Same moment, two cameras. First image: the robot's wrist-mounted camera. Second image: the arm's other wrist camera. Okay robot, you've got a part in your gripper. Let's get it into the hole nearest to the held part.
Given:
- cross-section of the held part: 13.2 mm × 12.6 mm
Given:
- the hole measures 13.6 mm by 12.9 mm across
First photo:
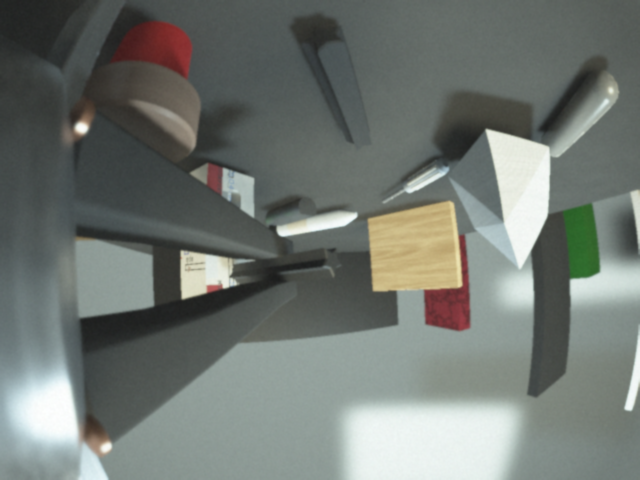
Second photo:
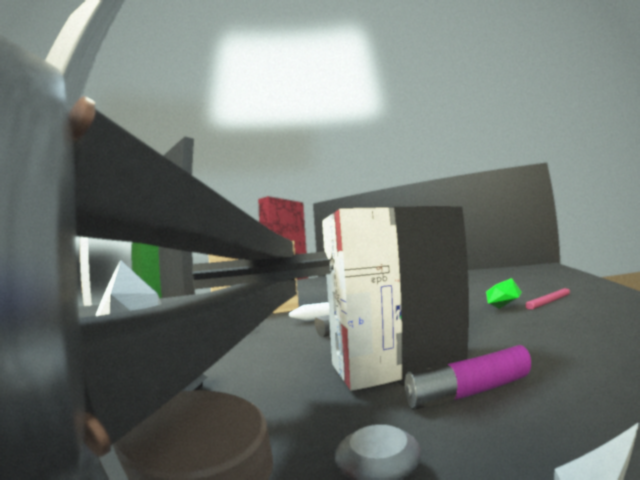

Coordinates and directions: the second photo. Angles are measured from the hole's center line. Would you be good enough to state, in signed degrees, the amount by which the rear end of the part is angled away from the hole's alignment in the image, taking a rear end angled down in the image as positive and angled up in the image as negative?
+2°
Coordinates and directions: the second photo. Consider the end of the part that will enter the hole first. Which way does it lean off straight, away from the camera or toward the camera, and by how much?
Away from the camera, 8°
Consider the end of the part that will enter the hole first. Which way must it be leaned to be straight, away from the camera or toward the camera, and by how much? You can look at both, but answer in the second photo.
Toward the camera, 8°
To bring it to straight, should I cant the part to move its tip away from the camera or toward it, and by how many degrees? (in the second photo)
Tip toward the camera, 8°
